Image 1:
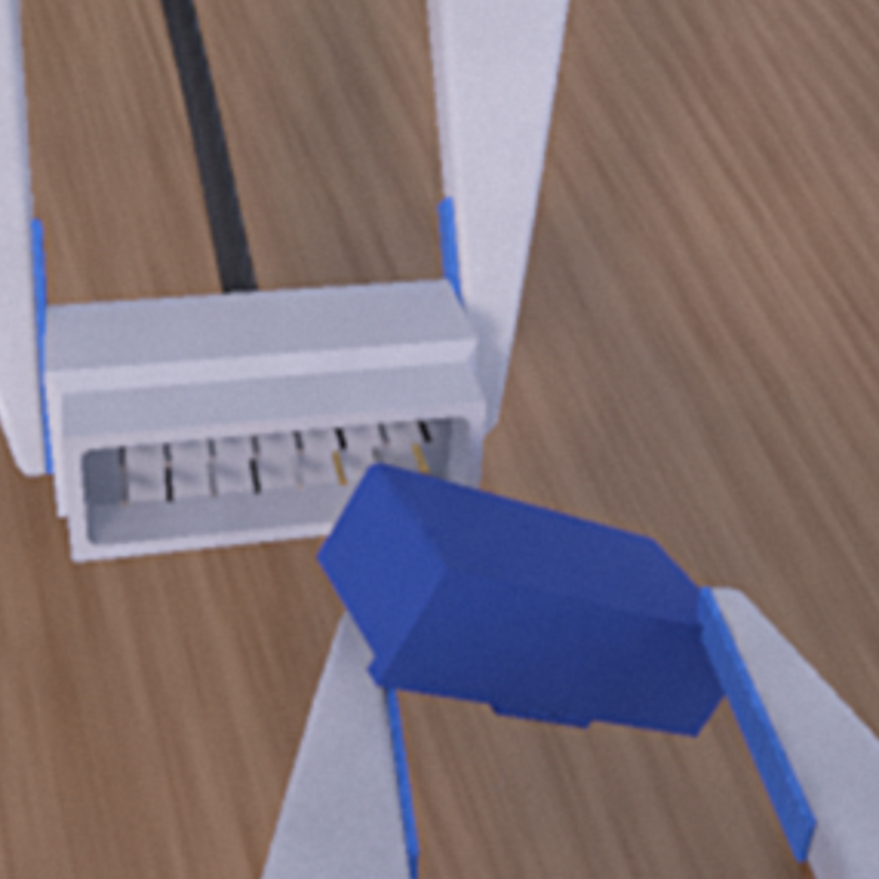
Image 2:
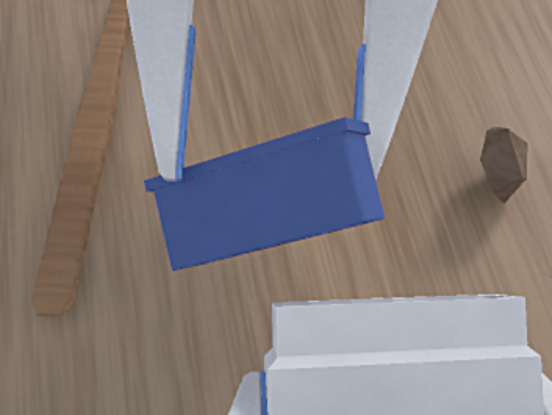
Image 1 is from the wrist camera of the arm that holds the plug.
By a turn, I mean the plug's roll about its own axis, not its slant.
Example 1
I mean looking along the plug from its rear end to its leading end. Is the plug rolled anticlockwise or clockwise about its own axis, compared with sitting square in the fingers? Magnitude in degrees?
Clockwise, 29.5°
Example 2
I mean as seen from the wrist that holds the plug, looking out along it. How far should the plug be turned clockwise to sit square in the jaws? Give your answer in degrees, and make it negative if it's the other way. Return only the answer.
-29.5
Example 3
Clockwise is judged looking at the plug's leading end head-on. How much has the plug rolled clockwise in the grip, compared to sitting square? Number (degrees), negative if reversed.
-29.5
